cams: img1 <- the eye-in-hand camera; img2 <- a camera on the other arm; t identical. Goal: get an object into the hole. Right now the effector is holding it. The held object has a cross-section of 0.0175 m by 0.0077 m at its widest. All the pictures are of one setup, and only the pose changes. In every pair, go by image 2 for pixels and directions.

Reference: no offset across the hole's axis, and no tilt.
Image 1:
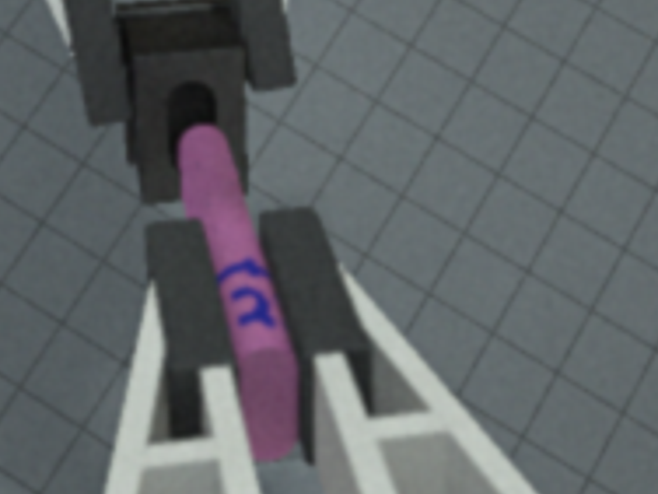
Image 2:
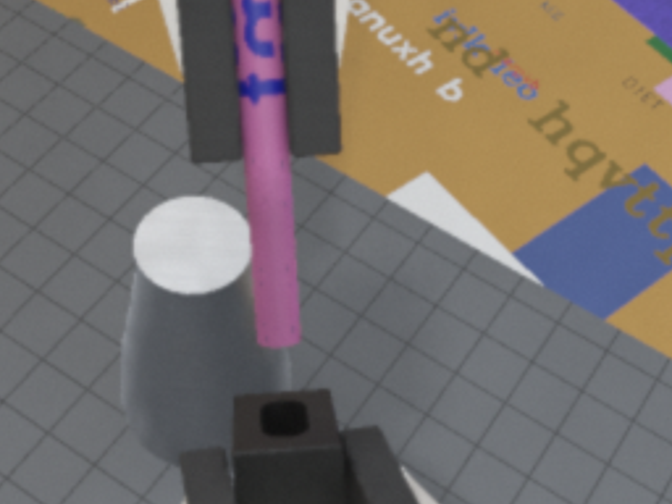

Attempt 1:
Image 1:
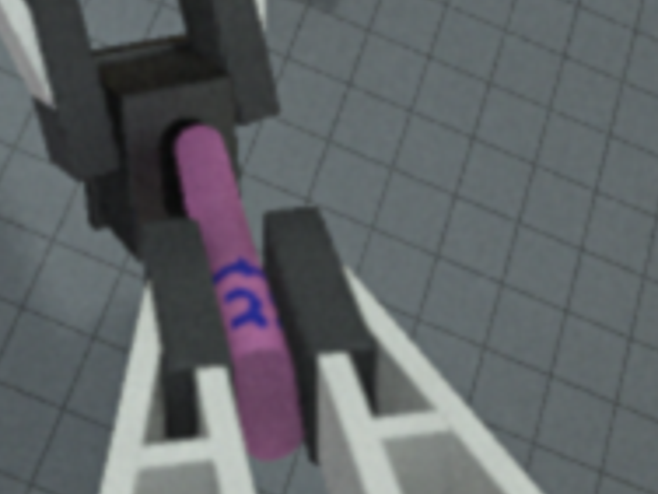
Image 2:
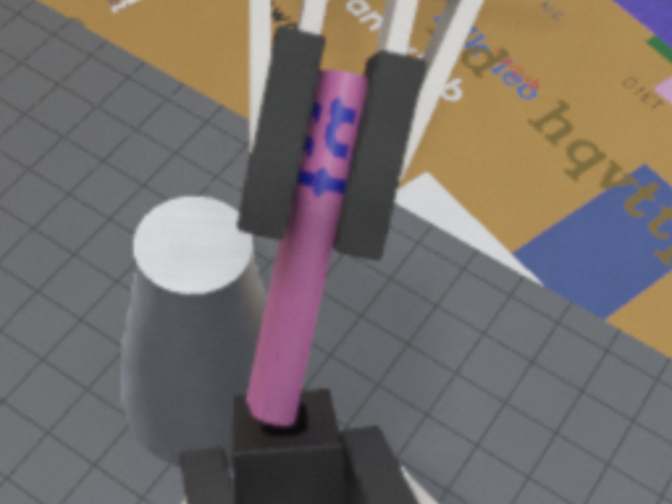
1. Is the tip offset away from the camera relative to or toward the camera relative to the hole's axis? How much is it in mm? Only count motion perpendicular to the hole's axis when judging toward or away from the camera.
0.5 mm away
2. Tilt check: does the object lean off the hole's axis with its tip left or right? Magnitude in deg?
16° left
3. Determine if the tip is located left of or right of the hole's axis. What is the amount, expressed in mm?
2.6 mm left
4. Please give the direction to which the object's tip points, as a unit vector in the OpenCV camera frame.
[-0.21, 0.95, 0.22]

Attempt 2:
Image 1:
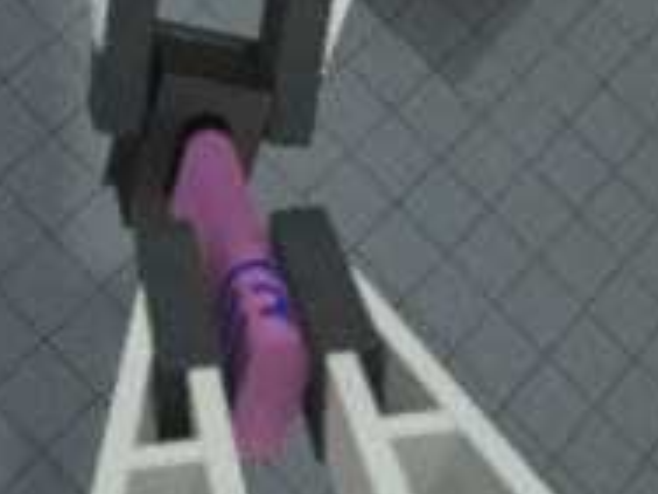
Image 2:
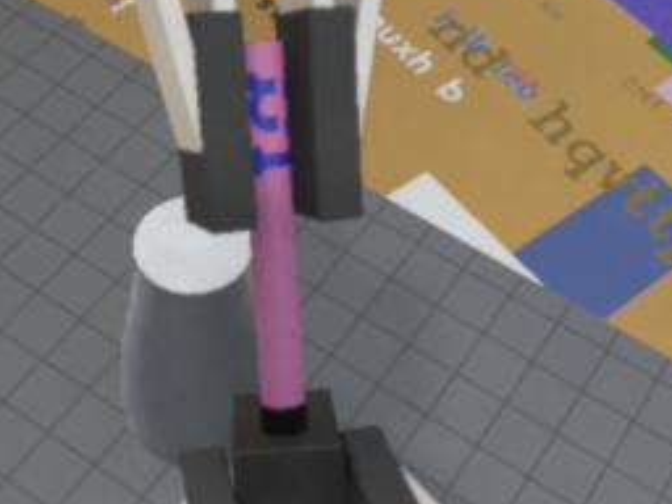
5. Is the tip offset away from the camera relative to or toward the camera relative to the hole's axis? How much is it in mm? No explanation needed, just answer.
0.4 mm away
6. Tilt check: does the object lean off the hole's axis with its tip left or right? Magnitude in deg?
0°
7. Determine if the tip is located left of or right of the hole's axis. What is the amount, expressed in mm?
0.0 mm
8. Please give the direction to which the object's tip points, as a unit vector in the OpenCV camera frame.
[0.06, 0.94, 0.34]

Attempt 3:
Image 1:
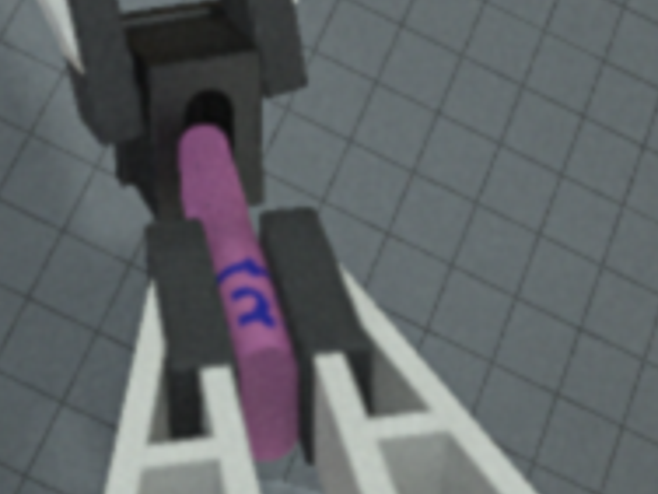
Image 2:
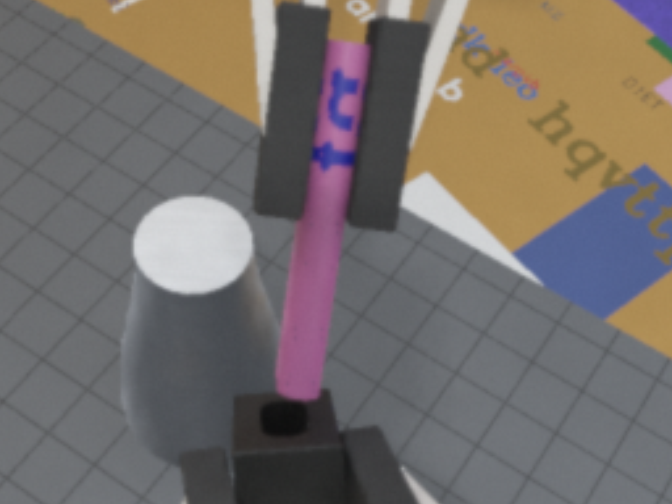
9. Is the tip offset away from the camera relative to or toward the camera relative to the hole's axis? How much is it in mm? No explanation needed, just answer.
3.2 mm away
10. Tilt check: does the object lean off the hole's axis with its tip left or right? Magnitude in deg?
11° left
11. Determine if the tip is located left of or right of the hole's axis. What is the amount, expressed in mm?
2.8 mm right
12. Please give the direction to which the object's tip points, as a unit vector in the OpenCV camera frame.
[-0.14, 0.94, 0.31]

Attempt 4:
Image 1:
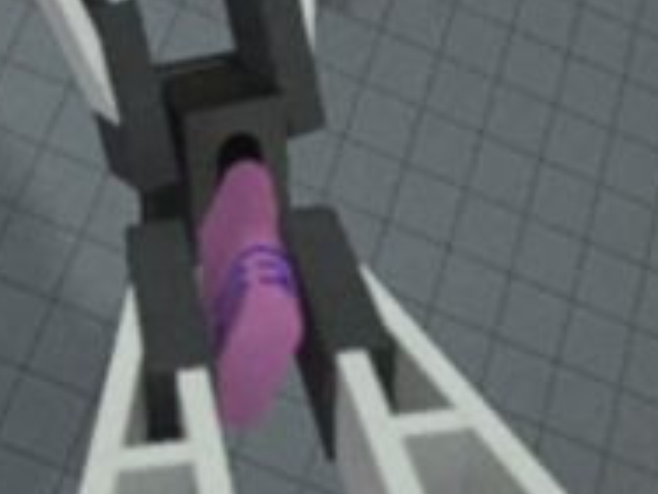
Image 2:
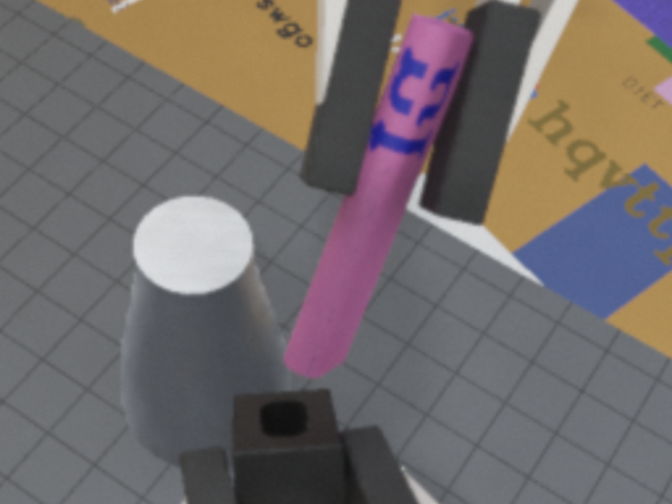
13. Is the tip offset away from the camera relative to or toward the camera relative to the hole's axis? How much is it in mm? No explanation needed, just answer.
0.5 mm toward
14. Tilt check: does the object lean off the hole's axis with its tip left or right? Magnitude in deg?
22° left
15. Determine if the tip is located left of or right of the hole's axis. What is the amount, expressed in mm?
6.3 mm right
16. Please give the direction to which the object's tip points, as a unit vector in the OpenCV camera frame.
[-0.33, 0.84, 0.42]

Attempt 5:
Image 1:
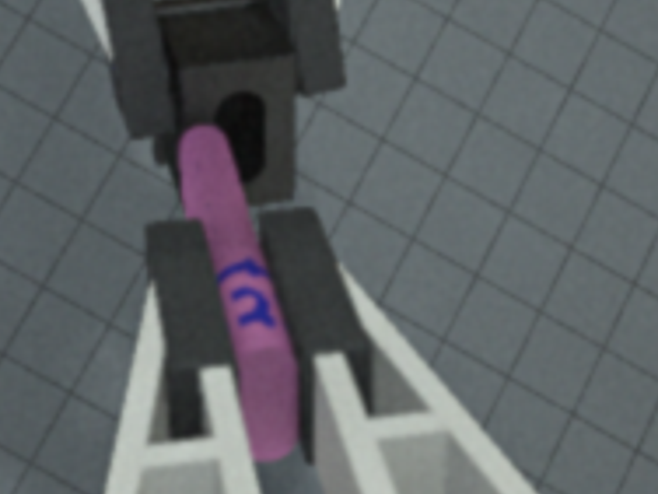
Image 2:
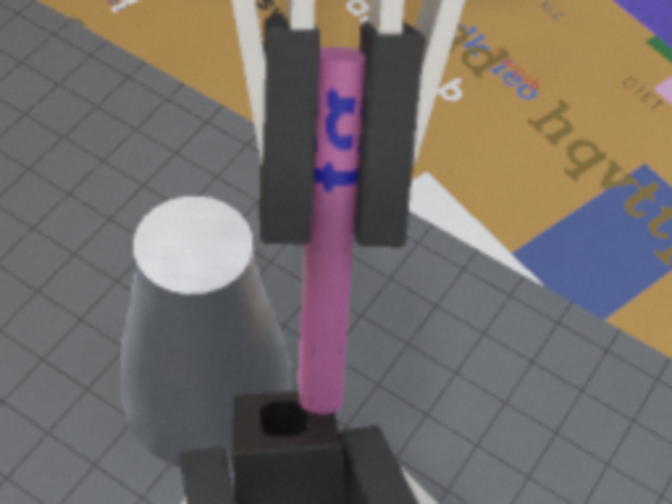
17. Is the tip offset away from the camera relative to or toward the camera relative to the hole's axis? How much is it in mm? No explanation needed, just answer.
3.6 mm away
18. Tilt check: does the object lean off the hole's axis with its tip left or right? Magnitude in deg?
6° left
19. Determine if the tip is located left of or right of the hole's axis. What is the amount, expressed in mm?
7.0 mm right
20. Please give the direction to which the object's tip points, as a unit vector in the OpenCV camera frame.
[-0.05, 0.90, 0.43]
